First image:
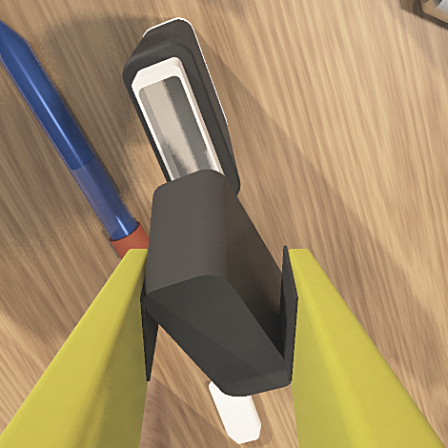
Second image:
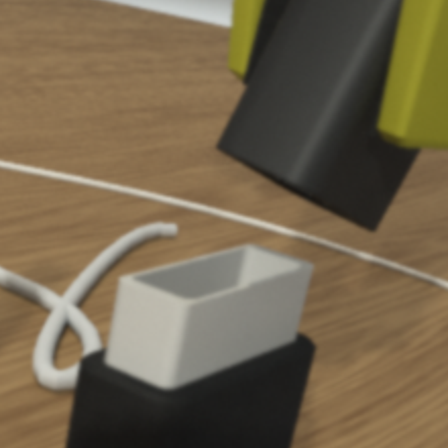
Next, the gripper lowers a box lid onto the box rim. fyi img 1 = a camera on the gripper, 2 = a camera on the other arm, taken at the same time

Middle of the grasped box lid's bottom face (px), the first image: [222, 239]
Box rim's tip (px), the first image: [183, 147]
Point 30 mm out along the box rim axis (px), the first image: [182, 201]
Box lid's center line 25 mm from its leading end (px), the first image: [225, 339]
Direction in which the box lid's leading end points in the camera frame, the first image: [-0.02, -0.72, 0.69]
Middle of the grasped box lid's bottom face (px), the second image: [299, 193]
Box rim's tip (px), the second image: [222, 271]
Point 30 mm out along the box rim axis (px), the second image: [275, 24]
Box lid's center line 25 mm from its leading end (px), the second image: [393, 19]
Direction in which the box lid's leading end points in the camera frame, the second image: [-0.44, 0.87, 0.23]
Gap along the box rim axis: 8 mm
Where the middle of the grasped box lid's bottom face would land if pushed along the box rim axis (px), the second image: [286, 248]
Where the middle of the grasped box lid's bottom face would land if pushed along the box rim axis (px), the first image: [220, 223]

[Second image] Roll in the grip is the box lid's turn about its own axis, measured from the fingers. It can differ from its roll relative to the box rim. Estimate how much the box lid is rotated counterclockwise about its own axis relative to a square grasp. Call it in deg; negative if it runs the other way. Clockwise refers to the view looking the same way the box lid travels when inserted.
+24.8

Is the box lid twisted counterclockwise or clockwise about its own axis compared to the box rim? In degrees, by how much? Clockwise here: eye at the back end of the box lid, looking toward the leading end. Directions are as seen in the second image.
Counterclockwise, 5.5 deg

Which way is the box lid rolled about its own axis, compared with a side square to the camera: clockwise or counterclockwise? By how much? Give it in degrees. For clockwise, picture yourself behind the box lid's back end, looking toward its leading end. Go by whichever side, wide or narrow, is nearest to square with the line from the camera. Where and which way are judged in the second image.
Clockwise, 18.7 deg

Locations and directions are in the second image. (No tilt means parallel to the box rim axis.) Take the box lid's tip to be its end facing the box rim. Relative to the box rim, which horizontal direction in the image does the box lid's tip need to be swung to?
Right

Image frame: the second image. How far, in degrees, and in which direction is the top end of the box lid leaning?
15.5° to the right

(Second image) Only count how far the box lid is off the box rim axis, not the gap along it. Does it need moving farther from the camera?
No.

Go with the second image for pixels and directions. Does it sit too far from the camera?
Yes.

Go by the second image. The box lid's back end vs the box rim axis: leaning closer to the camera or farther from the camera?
Farther

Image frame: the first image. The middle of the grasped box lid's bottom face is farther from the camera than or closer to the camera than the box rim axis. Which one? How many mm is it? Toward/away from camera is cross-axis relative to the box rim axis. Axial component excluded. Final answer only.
Farther, 18 mm
